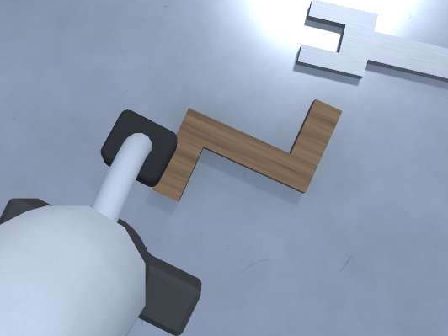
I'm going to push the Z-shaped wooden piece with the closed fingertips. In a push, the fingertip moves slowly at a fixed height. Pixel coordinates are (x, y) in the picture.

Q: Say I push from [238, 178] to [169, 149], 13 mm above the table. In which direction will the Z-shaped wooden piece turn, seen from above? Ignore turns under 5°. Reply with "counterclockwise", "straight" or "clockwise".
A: clockwise
